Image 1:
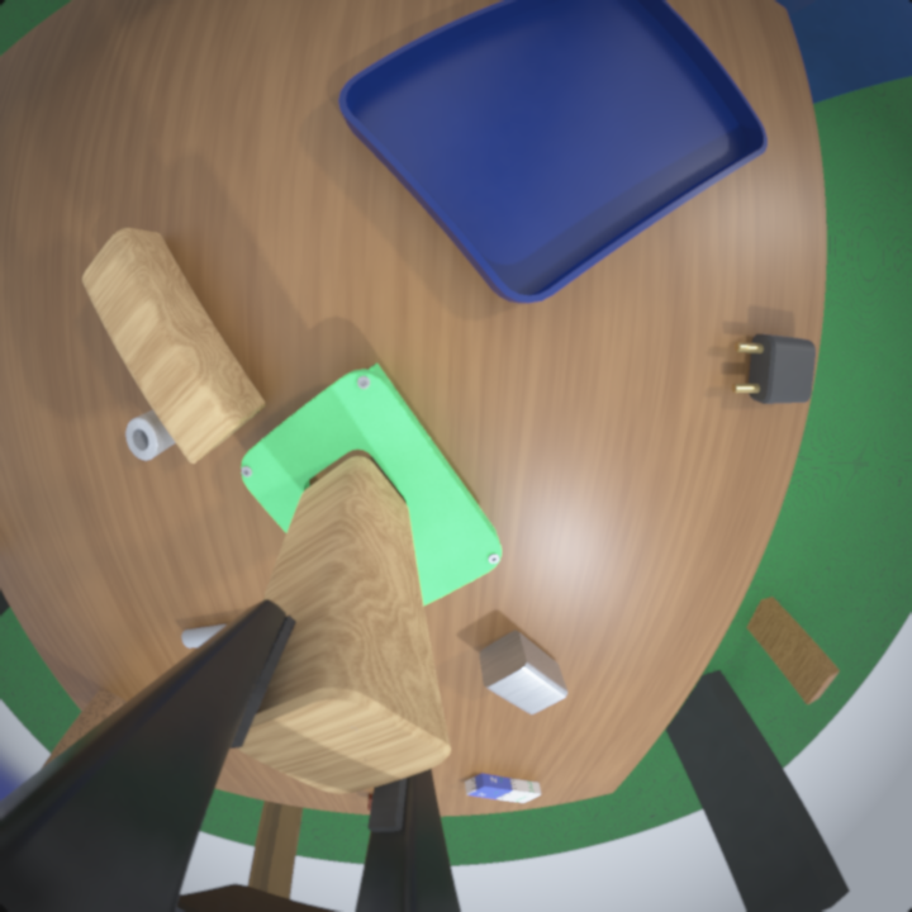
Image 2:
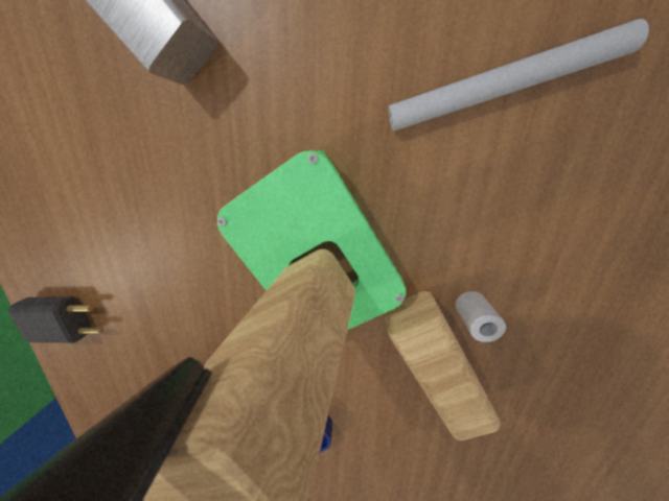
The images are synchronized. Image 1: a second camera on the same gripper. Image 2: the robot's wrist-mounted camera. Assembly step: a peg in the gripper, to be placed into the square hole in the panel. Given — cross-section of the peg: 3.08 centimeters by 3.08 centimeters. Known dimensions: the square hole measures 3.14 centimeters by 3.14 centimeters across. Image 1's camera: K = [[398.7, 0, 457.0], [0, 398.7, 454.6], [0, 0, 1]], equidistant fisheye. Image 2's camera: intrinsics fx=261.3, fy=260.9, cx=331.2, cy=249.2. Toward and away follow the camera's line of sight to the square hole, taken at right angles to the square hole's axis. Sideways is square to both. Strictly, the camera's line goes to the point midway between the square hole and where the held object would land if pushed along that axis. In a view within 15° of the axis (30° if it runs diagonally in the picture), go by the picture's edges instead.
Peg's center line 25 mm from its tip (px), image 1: (350, 546)
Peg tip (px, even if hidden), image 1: (354, 506)
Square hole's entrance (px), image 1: (354, 498)
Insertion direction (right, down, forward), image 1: [-0.07, -0.36, 0.93]
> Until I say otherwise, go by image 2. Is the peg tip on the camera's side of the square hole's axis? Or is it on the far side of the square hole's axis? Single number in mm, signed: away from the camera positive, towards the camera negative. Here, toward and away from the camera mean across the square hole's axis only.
1
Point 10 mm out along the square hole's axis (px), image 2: (321, 283)
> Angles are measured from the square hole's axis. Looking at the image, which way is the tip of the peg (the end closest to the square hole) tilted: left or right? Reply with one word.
right
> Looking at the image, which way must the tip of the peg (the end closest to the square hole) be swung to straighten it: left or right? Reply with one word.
left
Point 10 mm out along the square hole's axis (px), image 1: (349, 511)
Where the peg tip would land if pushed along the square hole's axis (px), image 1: (358, 496)
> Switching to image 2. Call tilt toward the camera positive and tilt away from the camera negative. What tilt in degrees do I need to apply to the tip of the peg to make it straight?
-2°
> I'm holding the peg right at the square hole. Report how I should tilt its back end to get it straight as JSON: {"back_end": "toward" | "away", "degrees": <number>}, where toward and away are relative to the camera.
{"back_end": "toward", "degrees": 2}
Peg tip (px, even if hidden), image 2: (319, 282)
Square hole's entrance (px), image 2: (323, 274)
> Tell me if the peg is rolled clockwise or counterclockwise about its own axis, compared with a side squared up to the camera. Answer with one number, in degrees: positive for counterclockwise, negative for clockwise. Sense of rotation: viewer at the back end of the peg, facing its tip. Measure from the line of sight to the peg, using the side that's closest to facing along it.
-33
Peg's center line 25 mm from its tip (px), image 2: (304, 311)
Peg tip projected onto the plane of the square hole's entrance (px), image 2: (321, 275)
